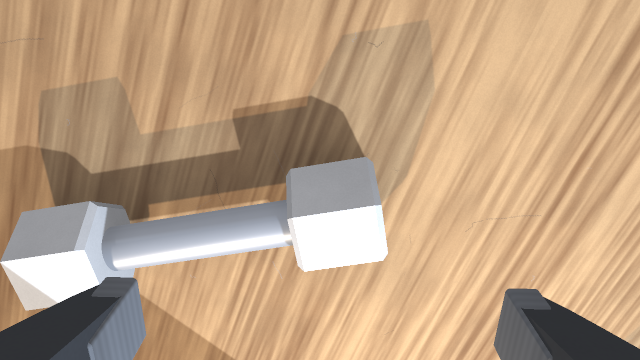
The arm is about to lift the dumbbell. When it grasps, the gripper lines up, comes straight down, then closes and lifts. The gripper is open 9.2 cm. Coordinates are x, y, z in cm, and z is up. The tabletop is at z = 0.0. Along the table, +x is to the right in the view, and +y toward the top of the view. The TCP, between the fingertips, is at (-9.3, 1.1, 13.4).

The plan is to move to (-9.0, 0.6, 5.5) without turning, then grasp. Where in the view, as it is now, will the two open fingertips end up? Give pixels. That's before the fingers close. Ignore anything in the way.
(224, 197) and (436, 203)

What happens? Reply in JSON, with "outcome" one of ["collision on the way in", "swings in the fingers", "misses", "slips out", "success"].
{"outcome": "misses"}

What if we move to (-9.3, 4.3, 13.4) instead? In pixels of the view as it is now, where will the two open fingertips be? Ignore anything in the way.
(121, 193) and (520, 204)

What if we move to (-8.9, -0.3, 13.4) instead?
(163, 349) and (503, 359)
